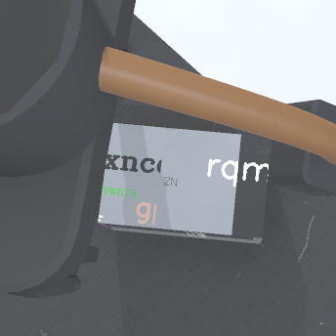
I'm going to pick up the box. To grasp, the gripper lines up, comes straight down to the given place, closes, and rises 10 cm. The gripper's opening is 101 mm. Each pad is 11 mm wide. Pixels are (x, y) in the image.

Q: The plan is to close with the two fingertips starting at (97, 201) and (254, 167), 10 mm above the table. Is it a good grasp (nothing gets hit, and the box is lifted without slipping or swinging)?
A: No.
